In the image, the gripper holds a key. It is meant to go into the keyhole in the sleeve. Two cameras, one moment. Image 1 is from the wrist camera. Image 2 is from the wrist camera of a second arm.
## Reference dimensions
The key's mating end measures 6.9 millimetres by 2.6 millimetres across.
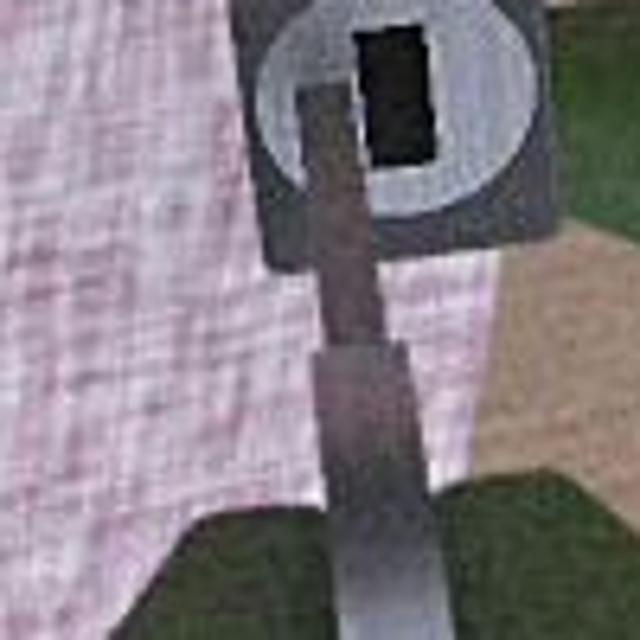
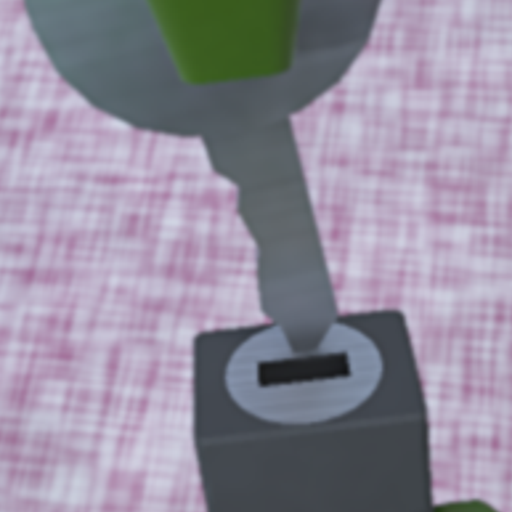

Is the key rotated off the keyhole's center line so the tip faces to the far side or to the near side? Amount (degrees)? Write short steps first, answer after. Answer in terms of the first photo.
If it were straight, the key would be seen about 32° from end-on
It's seen about 39° from end-on
Its back end leans 39 - 32 = 7° to the far side, so its tip points to the near side
Answer: 7° to the near side
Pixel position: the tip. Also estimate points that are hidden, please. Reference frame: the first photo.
[324, 103]
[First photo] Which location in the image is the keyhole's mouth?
[396, 97]
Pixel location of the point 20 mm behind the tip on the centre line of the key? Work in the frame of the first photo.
[366, 415]
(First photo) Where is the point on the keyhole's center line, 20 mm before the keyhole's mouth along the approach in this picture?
[441, 363]
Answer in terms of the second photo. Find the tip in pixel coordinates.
[304, 341]
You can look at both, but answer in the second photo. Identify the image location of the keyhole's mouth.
[303, 369]
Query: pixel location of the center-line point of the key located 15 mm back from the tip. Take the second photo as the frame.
[264, 196]
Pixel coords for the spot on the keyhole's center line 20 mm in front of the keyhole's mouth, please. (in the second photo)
[278, 162]
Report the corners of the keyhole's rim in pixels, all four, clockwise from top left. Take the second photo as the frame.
[256, 362], [347, 351], [351, 377], [258, 388]
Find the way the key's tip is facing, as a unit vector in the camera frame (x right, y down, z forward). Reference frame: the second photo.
[0.23, 0.82, 0.52]
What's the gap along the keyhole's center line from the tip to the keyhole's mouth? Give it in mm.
0.3 mm
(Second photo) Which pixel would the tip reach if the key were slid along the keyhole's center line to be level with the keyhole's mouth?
[304, 343]
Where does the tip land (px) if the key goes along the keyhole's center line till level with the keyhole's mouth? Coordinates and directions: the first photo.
[323, 100]
